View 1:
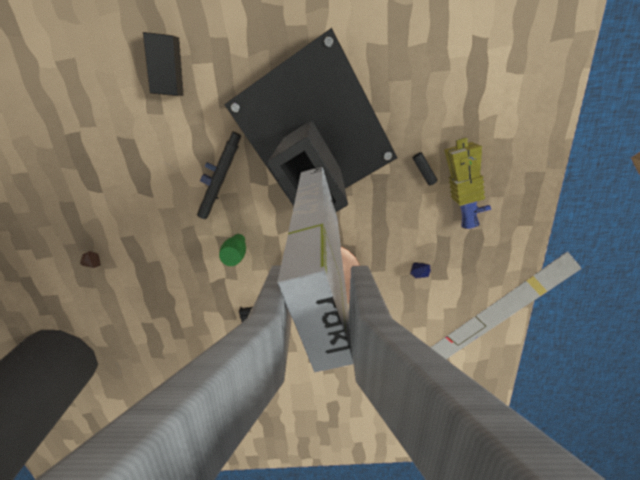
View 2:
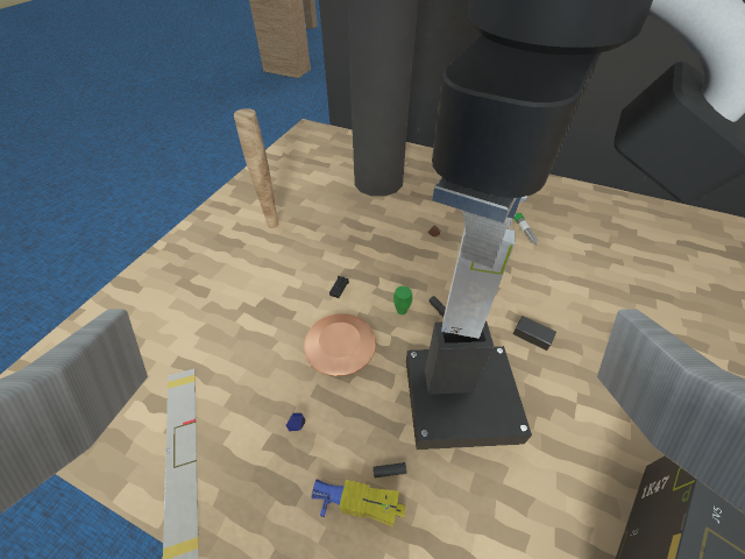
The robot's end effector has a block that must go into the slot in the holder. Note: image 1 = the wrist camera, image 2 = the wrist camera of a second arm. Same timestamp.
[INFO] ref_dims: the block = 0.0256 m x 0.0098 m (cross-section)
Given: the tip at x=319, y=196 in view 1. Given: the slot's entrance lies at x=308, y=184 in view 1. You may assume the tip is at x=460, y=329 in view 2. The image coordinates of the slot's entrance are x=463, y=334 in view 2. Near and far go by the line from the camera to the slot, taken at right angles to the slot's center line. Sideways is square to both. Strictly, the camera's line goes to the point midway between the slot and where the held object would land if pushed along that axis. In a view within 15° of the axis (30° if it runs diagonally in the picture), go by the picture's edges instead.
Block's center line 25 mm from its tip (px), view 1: x=319, y=215
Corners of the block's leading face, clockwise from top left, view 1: x=301, y=172, x=322, y=166, x=337, y=218, x=317, y=223
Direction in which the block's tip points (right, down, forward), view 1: [0.00, -0.43, 0.90]
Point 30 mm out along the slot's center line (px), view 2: x=471, y=309
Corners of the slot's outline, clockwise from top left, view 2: x=441, y=326, x=481, y=325, x=486, y=341, x=444, y=343
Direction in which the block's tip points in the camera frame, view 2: [0.00, 0.66, 0.75]
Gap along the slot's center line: 11 mm
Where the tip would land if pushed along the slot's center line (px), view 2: x=457, y=338
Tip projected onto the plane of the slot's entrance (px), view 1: x=319, y=189
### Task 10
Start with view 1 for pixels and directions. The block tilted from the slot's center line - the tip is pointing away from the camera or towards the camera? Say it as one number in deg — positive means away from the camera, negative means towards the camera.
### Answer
0
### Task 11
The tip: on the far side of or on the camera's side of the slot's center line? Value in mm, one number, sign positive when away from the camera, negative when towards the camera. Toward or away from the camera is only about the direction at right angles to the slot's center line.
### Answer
2
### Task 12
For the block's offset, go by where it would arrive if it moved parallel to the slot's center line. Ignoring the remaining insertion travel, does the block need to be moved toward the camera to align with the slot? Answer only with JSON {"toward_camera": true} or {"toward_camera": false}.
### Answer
{"toward_camera": true}
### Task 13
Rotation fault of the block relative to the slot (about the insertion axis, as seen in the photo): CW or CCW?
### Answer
CW
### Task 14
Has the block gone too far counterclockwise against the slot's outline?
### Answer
No
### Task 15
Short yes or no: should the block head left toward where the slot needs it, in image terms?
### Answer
Yes
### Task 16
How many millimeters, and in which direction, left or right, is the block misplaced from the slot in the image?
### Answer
5 mm, right
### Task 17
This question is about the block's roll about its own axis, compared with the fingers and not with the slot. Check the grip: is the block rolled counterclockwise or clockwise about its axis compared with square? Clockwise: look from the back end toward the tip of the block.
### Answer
Counterclockwise
